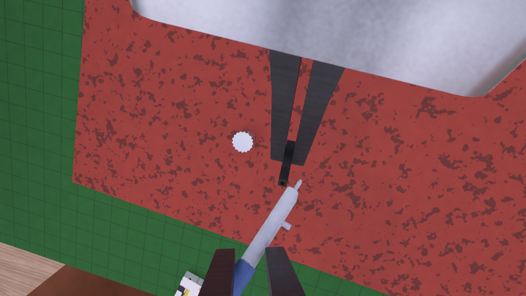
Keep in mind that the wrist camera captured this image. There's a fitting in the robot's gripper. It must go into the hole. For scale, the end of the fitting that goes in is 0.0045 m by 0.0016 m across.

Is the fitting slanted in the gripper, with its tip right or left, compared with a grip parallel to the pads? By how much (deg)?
Right, 35.3°
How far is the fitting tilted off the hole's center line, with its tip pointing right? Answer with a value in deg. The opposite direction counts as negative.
20.1
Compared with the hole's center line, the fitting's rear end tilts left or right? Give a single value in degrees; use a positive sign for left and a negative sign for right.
20.1
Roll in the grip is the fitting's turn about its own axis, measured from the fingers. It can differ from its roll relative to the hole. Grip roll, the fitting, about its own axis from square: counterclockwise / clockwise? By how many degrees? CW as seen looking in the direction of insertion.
Can't tell exactly from this view: probably between 14.0° clockwise and 28.0° counterclockwise. A closer look or another angle would help.
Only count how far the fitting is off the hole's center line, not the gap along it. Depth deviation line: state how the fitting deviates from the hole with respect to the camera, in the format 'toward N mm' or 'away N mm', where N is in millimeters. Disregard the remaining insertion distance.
toward 30.5 mm
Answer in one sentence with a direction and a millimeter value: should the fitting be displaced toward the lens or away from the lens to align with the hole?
It should be displaced 30.5 mm away from the lens.
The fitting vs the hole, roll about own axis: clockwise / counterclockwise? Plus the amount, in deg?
Hard to tell from this view: somewhere between 5.0° clockwise and 37.0° counterclockwise. A closer look or another angle would help.
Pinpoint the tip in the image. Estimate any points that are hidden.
(300, 181)
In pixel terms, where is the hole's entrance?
(282, 183)
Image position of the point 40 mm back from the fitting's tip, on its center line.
(244, 269)
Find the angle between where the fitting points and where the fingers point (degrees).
61.6°
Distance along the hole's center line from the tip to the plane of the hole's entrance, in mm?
11.6 mm
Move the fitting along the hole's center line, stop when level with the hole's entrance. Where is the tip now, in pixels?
(304, 156)
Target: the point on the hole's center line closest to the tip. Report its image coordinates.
(278, 204)
